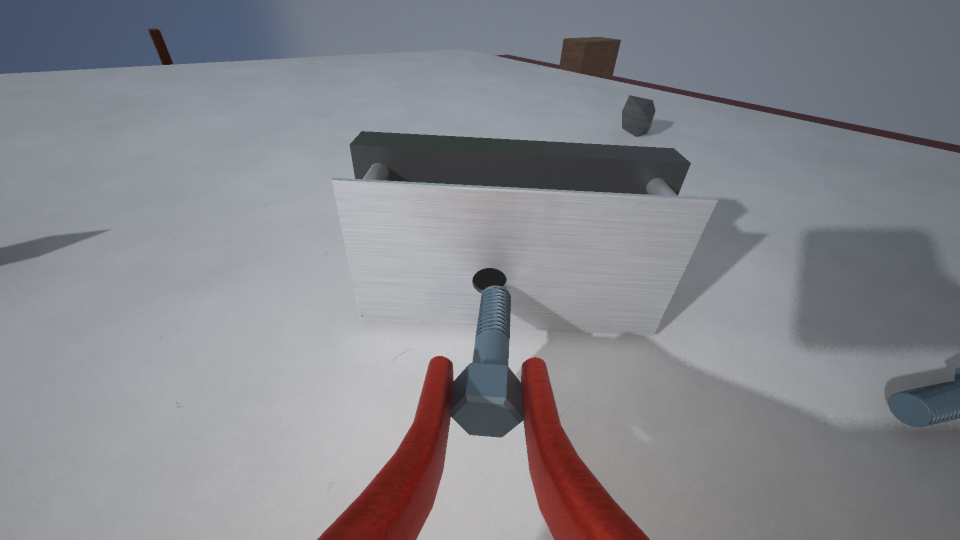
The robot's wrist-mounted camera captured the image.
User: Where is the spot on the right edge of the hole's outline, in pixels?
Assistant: (507, 281)

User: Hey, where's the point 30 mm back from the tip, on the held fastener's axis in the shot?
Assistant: (487, 395)

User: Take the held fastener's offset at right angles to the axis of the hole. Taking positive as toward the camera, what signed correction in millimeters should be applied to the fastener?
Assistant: +2.6 mm

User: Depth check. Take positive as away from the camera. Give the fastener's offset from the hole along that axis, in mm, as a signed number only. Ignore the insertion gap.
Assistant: +2.6

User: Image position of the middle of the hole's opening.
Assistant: (489, 281)

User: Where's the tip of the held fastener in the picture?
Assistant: (496, 296)

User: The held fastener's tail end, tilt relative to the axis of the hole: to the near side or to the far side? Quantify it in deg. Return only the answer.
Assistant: Near side, 1°

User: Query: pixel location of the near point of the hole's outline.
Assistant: (489, 267)

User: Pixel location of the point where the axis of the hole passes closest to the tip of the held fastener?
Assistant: (489, 288)

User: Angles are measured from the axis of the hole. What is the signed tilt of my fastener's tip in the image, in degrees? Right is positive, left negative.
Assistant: 4°

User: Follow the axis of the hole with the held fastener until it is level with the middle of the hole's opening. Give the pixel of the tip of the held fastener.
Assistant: (496, 289)

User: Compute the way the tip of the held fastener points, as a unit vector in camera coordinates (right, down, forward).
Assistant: [0.09, -0.59, 0.80]
